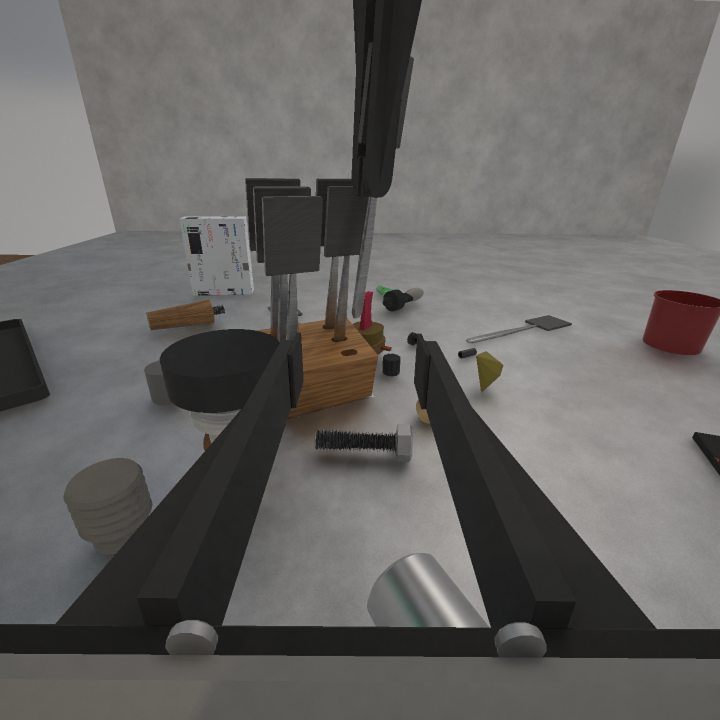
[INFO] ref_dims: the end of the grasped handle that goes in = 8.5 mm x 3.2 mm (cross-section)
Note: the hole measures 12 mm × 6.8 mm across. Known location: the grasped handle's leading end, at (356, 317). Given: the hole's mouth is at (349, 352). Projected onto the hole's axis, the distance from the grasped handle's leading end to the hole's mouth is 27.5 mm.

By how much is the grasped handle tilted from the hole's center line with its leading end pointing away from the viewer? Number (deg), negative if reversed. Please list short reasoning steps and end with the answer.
Leading end at (356, 317)
50 mm back along its center line: (367, 238)
If it were straight, that would be at (365, 241)
The difference has a component of 3.6 px away from the viewer
At about 0.61 px/mm, that's 3.6 / 0.61 = 5.9 mm
Its tail end leans asin(5.9 / 50) = 7° that way, so its leading end points toward the viewer
Final answer: -7
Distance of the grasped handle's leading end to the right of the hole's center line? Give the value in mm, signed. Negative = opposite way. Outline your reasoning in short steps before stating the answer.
Leading end at (356, 317), hole at (349, 352)
Gap along the axis ≈ 27.5 mm
Pushed straight in, it lands at (352, 352)
Its miss has a component of 2.8 px to the right
Scale that way ≈ 1.46 px/mm
Offset = 2.8 / 1.46 = 1.9 mm
Final answer: 1.9
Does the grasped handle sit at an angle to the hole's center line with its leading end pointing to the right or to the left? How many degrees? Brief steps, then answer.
Leading end at (356, 317)
50 mm back along its center line: (367, 238)
If it were straight, that would be at (365, 241)
The difference has a component of 1.4 px to the right
At about 1.74 px/mm, that's 1.4 / 1.74 = 0.8 mm
Its tail end leans asin(0.8 / 50) = 1° that way, so its leading end points to the left
Final answer: 1 deg left
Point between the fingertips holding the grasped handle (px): (370, 195)
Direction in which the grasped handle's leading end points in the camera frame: [-0.13, 0.86, 0.50]
